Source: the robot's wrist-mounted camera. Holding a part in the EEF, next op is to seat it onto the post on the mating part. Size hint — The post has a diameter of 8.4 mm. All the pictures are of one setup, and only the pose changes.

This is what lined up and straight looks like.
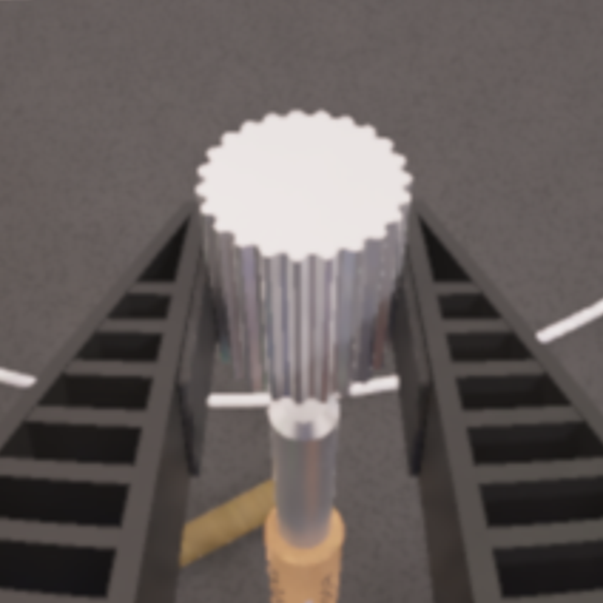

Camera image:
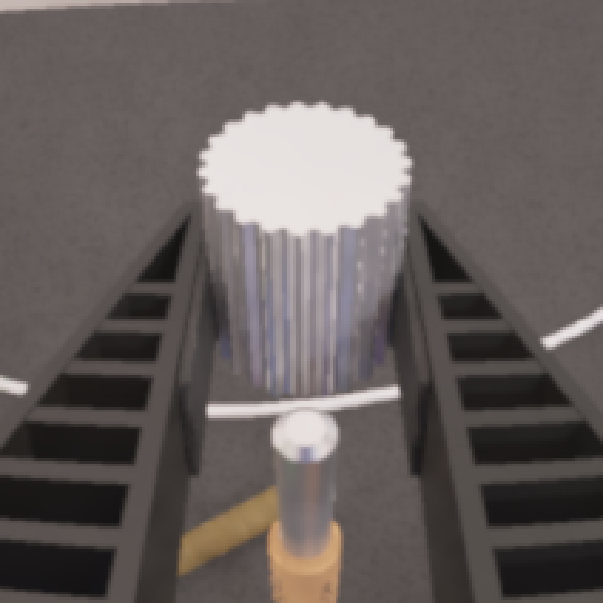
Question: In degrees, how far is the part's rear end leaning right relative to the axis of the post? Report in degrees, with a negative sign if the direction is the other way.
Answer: 0
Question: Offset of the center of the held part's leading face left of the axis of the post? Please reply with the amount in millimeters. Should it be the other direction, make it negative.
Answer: +0.1
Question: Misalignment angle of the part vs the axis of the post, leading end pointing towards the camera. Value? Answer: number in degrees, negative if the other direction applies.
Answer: +4
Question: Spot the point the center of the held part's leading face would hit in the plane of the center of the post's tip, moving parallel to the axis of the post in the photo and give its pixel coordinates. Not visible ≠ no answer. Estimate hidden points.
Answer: (304, 440)
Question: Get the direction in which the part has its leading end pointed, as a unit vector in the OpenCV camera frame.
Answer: [0.00, 0.79, 0.62]

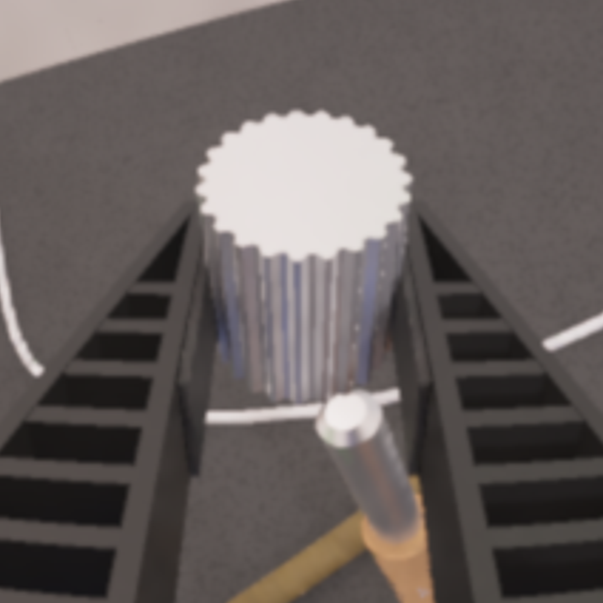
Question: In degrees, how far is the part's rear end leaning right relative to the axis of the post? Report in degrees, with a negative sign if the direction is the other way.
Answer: +14
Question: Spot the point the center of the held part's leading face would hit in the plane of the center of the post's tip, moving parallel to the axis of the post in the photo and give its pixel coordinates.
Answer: (347, 422)
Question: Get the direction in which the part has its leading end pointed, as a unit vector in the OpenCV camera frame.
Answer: [0.00, 0.74, 0.68]

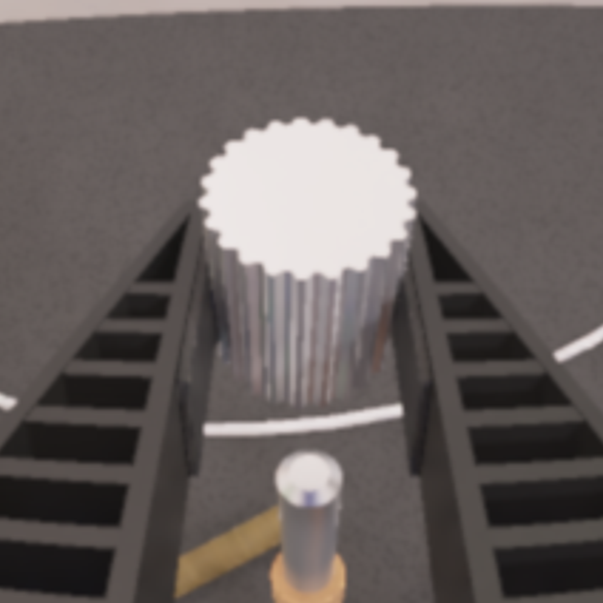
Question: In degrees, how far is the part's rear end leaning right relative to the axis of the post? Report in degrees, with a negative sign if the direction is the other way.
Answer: +1
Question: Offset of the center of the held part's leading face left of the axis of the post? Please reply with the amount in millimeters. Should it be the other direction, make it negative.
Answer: +0.8
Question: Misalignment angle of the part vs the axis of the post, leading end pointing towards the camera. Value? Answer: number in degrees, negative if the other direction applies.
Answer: -3
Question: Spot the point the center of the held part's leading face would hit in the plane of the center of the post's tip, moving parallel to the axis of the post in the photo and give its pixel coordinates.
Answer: (303, 450)
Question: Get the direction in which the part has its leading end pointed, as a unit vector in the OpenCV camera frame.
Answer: [-0.02, 0.70, 0.72]

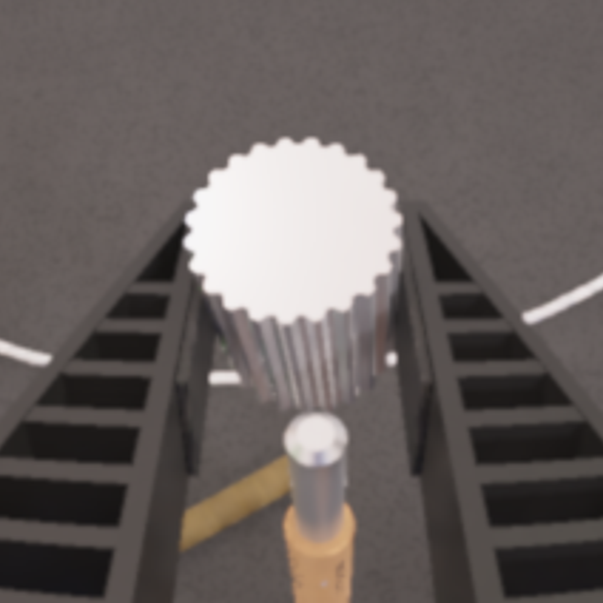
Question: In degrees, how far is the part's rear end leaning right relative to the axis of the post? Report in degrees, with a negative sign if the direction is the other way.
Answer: -3
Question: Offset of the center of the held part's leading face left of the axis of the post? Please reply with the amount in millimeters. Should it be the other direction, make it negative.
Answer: +0.2
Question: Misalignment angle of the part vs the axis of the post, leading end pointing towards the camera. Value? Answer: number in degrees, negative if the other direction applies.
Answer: -7
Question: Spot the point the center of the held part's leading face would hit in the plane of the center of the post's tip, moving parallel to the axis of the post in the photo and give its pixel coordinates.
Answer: (314, 443)
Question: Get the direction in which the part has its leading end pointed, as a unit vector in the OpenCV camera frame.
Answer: [0.07, 0.59, 0.81]

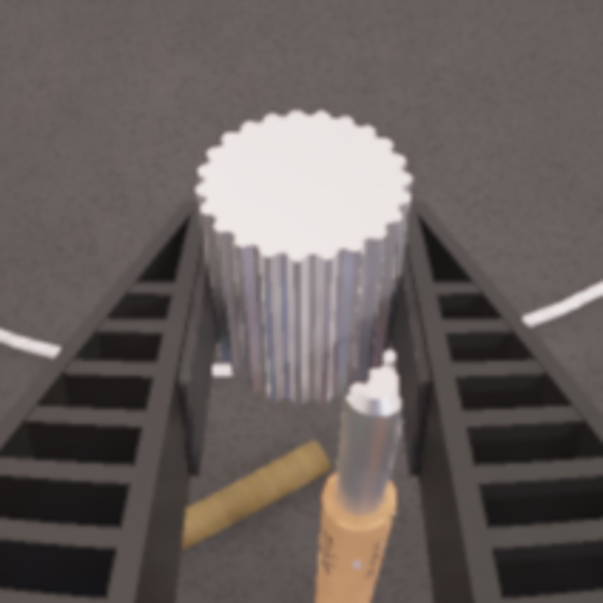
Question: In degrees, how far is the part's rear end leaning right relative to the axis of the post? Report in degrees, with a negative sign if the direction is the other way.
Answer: -1
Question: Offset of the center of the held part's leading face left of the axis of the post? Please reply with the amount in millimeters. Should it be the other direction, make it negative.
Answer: +9.0
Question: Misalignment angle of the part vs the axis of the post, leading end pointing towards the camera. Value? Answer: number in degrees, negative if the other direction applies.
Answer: +2
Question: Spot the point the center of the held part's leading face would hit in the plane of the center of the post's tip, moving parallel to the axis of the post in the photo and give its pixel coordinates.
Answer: (303, 419)
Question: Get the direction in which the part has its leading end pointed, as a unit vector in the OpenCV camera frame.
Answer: [0.00, 0.74, 0.68]

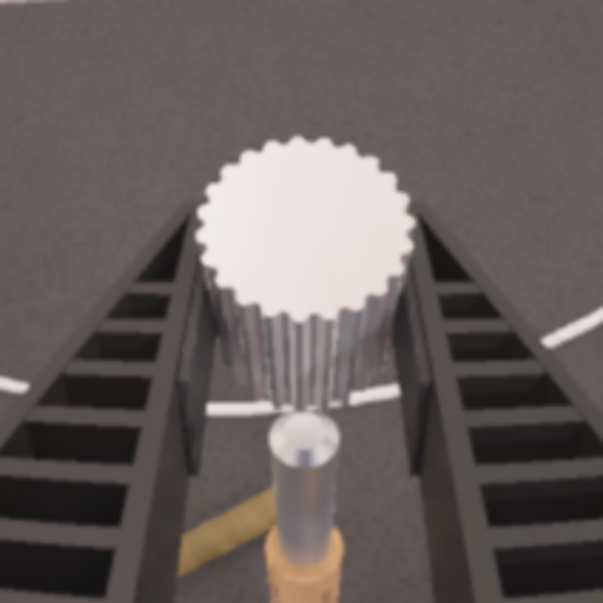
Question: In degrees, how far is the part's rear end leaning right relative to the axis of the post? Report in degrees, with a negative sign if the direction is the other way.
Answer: 0
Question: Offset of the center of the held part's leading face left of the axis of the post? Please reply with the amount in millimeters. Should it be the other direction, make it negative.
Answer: -0.1
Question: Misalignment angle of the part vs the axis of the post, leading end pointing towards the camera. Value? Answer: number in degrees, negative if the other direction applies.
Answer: -11
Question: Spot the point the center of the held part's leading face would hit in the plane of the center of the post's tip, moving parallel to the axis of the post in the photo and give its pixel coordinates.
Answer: (304, 412)
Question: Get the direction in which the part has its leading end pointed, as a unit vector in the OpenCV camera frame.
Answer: [0.00, 0.59, 0.80]
